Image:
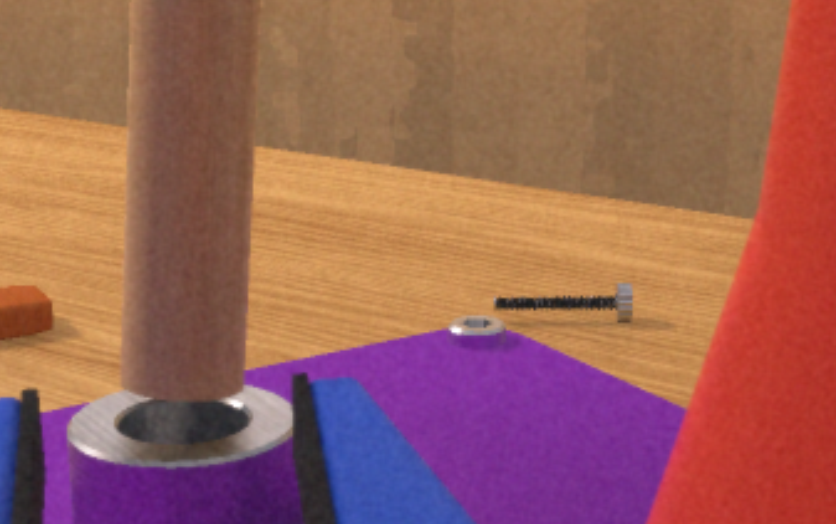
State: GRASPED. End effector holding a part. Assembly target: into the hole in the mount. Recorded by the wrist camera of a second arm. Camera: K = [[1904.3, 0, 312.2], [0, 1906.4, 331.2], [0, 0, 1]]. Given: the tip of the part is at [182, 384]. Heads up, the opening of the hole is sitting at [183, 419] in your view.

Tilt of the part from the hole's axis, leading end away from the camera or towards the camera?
Towards

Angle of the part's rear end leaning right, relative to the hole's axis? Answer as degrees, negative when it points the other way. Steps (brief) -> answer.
Leading end at [182, 384]
30 mm back along its center line: [194, 49]
If it were straight, that would be at [165, 53]
The difference has a component of 29.5 px right
At about 11.67 px/mm, that's 29.5 / 11.67 = 2.5 mm
Its rear end leans asin(2.5 / 30) = 5° that way, so its leading end points left
Final answer: 5

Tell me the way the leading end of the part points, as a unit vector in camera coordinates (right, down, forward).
[-0.05, 0.97, 0.23]

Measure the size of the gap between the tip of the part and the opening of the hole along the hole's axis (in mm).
3.2 mm

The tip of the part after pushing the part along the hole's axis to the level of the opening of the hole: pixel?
[183, 418]
